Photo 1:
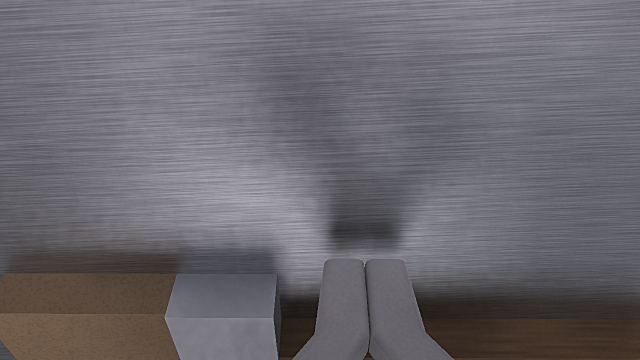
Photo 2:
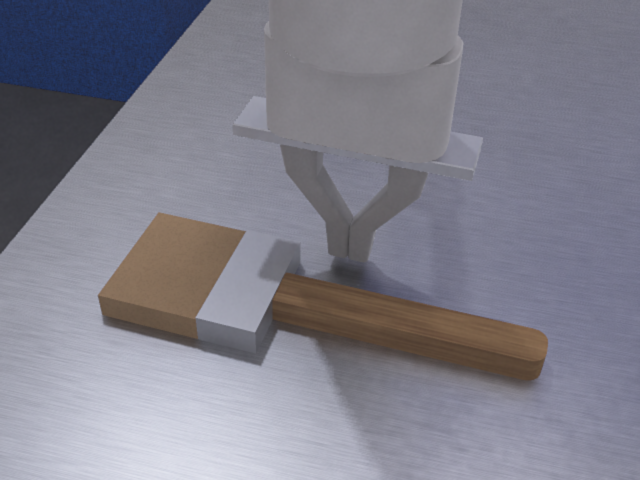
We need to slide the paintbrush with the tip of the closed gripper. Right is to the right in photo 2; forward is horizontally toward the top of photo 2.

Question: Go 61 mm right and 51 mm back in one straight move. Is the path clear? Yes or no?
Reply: No
